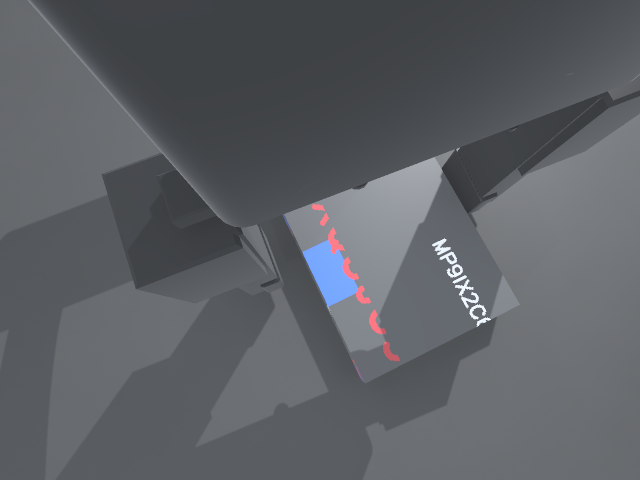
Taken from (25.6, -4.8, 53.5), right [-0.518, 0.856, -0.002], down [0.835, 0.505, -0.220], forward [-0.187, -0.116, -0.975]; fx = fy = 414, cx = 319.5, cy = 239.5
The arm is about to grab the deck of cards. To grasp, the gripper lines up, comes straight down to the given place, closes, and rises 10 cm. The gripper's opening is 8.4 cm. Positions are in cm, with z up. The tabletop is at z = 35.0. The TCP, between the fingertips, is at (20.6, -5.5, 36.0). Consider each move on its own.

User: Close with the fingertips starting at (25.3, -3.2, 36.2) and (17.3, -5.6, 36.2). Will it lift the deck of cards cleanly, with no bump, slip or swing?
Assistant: No.

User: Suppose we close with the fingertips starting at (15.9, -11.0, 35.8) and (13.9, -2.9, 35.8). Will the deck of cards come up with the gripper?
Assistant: No

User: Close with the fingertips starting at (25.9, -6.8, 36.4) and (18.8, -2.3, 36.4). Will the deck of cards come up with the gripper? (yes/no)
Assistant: no

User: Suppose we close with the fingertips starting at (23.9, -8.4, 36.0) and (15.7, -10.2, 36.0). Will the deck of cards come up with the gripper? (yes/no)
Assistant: no

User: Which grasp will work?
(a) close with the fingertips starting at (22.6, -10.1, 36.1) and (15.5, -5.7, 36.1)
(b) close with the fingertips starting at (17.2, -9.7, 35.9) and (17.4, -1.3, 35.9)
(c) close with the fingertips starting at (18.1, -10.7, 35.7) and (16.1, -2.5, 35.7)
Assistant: (a)
